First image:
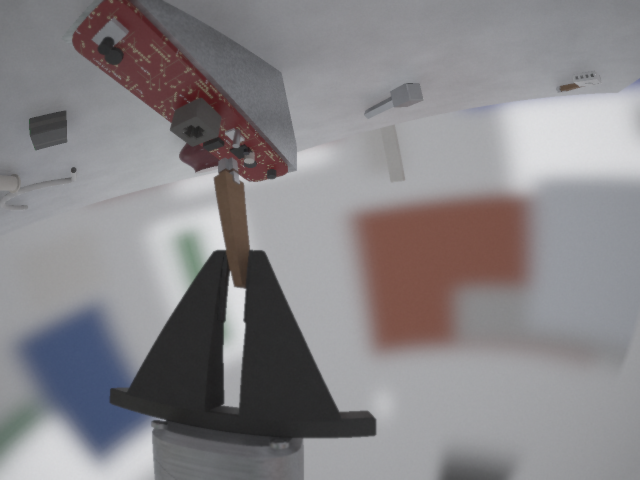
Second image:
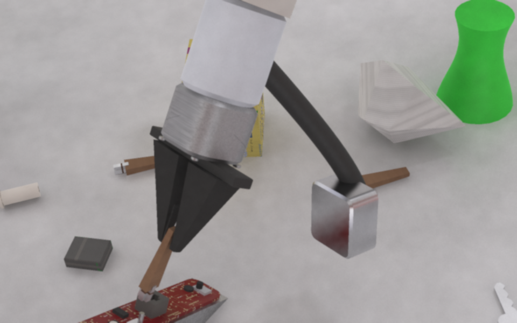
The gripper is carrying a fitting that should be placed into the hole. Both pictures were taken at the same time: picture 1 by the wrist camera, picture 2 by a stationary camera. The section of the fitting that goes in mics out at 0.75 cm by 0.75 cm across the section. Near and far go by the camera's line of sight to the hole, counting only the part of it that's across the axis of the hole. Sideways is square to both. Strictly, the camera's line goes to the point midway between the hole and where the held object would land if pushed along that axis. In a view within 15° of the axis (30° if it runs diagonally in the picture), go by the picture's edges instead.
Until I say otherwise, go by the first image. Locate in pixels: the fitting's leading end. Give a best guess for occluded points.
(227, 163)
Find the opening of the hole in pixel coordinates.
(194, 132)
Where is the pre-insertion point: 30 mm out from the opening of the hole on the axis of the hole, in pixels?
(182, 203)
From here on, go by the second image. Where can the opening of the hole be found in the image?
(153, 296)
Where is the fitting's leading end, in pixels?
(143, 297)
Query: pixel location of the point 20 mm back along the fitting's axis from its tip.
(155, 271)
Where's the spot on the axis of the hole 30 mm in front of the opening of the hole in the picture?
(163, 253)
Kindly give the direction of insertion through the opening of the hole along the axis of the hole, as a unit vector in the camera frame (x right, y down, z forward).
[-0.23, 0.92, 0.31]
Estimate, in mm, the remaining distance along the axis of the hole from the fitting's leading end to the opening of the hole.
6.8 mm
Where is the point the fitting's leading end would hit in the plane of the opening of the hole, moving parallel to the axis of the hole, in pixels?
(141, 307)
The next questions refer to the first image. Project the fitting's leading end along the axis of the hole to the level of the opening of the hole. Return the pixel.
(228, 149)
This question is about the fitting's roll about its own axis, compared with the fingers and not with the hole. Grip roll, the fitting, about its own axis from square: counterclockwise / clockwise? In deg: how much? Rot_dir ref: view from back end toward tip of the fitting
22 degrees counterclockwise
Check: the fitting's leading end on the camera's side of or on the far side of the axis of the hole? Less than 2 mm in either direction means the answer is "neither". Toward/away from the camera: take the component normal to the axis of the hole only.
Far side
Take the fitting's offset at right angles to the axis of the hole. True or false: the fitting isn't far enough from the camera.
False
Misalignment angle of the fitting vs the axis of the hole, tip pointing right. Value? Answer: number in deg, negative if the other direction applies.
-8
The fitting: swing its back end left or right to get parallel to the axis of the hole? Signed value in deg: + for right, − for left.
-8
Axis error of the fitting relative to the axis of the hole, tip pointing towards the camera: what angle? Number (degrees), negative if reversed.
-9
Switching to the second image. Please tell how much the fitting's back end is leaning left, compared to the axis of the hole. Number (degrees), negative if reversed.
-10
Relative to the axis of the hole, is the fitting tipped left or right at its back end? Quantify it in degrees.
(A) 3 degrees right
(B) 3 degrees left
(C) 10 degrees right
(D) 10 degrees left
C
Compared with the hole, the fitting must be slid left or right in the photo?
Right
